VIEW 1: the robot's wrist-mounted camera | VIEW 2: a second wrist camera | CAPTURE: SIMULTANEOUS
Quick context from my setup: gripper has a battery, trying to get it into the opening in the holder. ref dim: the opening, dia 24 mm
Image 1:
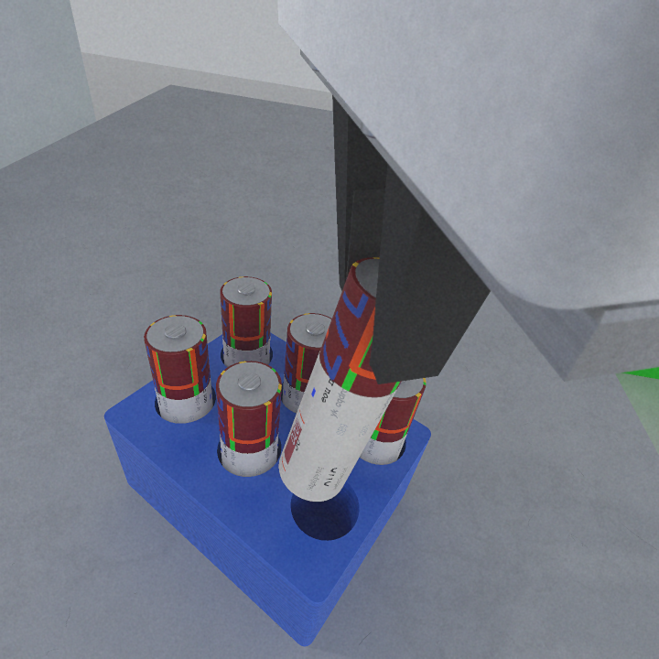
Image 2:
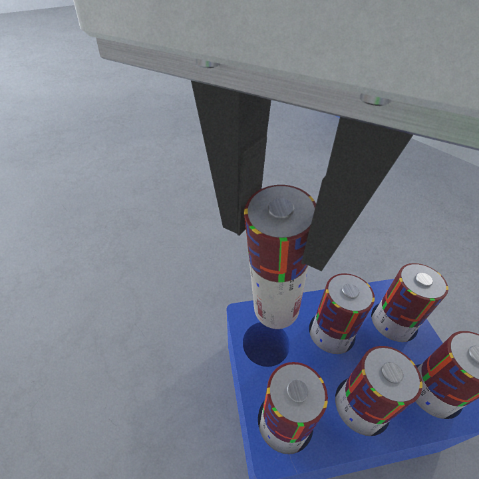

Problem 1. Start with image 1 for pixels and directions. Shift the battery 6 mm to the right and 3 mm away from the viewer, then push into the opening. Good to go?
Not yet. Tilt the battery's rear end 9° to the left and 4° toward the viewer, pivoting on its tip. Then make that move, and push it straight in.
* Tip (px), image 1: [312, 469]
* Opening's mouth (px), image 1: [325, 504]
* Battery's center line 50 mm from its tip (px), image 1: [366, 351]
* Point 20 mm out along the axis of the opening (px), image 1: [332, 474]
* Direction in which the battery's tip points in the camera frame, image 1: [-0.28, 0.76, 0.58]
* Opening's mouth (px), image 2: [266, 343]
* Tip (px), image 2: [276, 307]
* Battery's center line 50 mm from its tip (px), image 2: [279, 248]
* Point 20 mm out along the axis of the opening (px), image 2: [269, 323]
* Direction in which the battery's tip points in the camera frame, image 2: [0.08, 0.58, 0.81]
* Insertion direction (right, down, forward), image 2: [-0.01, 0.70, 0.71]
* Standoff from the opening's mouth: 25 mm
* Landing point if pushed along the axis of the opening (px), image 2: [272, 332]
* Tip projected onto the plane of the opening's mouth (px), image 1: [305, 508]
